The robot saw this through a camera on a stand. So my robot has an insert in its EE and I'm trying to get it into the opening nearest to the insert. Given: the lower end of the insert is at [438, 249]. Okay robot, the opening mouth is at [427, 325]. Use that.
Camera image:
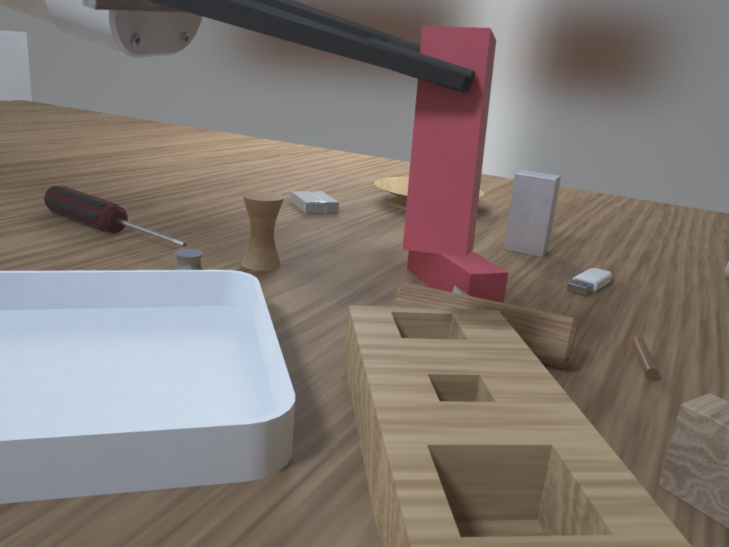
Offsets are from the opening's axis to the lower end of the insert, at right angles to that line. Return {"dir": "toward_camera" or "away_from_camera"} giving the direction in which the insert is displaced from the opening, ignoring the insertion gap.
{"dir": "toward_camera"}
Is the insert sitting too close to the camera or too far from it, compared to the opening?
Too close
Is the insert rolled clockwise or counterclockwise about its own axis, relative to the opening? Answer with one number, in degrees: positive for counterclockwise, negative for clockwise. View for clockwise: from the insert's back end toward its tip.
-23.4
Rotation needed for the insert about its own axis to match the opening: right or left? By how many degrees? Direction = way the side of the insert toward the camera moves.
23.4° right
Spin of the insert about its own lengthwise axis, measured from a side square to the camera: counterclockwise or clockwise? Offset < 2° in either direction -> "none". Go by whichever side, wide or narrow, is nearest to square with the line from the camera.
clockwise
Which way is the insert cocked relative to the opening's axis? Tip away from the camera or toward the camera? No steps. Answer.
toward
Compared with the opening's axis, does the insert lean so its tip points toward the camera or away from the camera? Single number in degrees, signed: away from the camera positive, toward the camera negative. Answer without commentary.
-7.7
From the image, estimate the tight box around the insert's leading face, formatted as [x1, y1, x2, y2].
[402, 242, 473, 257]
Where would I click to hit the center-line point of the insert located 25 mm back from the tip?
[445, 181]
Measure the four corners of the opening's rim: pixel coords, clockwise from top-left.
[390, 311], [451, 313], [468, 339], [401, 338]
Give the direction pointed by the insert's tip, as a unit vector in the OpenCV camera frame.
[-0.08, 0.98, 0.19]
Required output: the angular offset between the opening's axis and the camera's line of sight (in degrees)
67.6
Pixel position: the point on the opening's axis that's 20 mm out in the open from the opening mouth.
[433, 277]
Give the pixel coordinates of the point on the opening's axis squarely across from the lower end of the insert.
[437, 245]
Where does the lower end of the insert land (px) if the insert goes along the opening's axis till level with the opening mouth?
[428, 331]
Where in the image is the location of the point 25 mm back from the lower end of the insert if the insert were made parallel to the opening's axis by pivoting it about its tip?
[447, 182]
